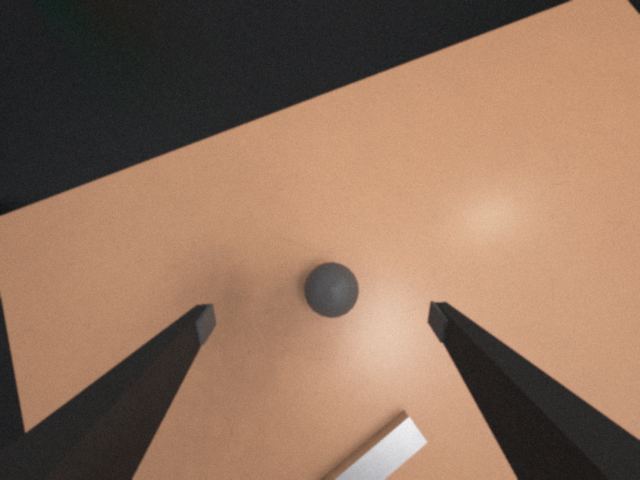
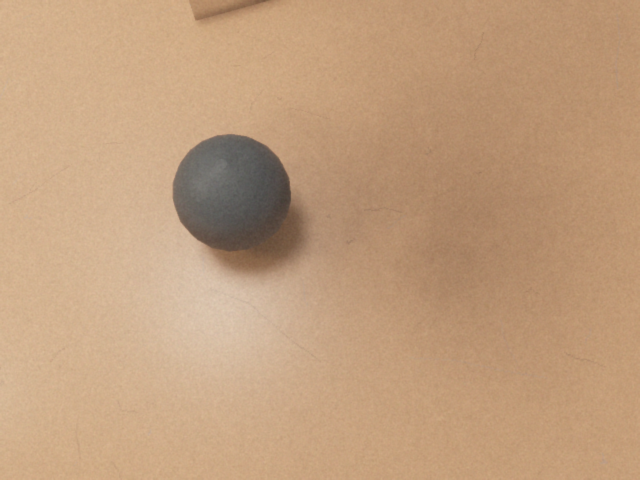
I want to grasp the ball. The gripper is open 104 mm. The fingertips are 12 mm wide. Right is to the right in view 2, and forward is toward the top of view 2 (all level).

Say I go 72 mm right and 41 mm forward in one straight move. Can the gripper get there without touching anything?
Yes
